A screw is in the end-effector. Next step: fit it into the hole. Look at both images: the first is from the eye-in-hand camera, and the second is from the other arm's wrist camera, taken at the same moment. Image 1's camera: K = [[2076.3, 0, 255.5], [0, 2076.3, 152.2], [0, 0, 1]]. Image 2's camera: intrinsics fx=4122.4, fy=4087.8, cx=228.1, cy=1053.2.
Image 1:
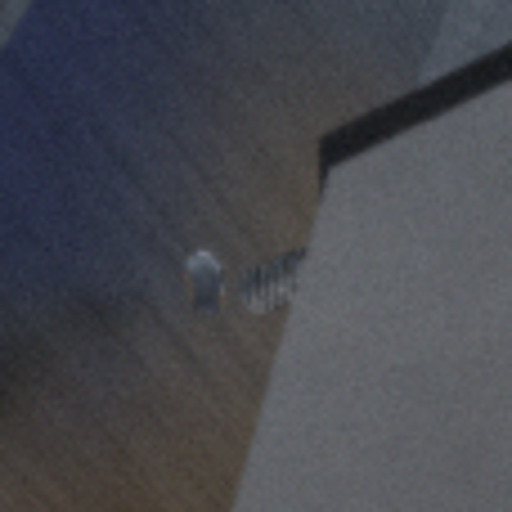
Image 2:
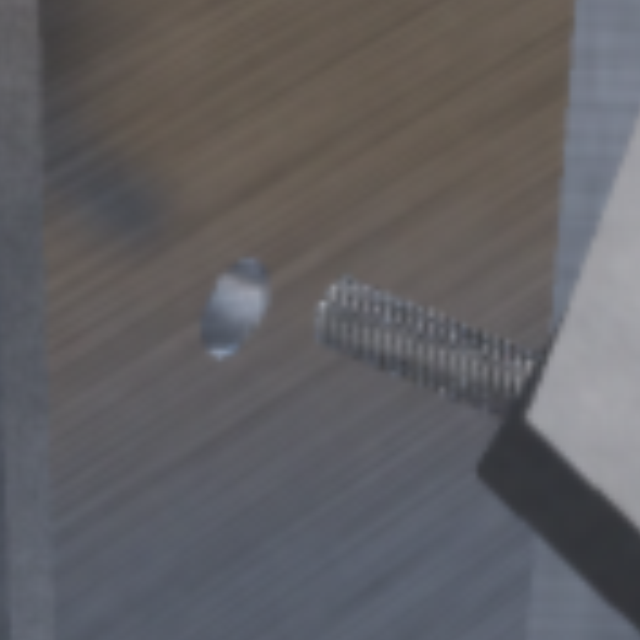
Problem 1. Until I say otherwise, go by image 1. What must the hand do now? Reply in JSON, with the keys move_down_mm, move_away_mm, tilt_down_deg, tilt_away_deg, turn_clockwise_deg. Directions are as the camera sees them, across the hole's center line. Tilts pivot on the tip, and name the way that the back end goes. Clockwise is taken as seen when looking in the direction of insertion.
{"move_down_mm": -1.6, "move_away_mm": 2.2, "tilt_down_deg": 8, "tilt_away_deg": 3, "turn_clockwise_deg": 0}
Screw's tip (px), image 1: [254, 292]
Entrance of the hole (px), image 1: [205, 283]
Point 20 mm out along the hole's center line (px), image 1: [396, 243]
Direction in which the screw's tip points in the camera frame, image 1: [-0.72, 0.34, 0.61]
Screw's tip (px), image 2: [332, 309]
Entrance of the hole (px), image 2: [235, 307]
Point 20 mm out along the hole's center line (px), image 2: [526, 451]
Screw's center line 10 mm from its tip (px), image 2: [495, 377]
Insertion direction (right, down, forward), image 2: [-0.75, -0.46, 0.47]
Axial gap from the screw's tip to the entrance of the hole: 7 mm
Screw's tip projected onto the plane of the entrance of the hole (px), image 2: [238, 263]
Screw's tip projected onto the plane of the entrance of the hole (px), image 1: [193, 304]
